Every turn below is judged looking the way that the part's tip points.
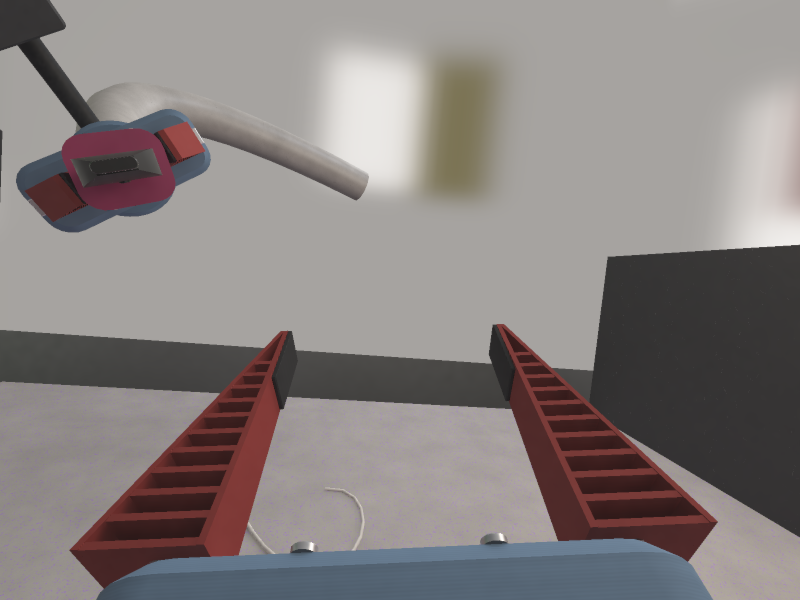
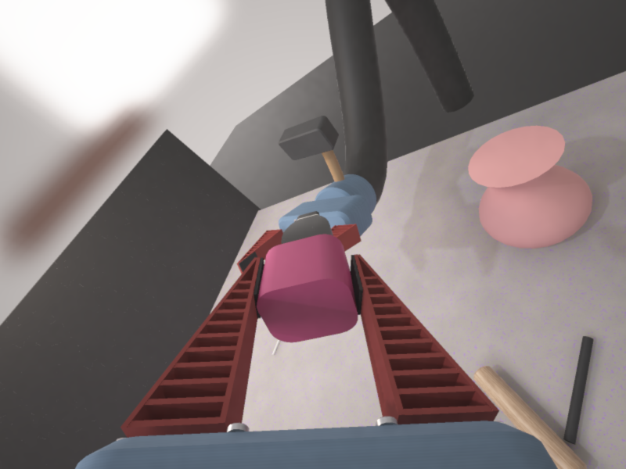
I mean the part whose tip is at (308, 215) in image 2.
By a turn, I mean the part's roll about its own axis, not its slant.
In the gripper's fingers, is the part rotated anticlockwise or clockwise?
anticlockwise
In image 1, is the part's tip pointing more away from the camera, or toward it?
toward
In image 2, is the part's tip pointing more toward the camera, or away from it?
away
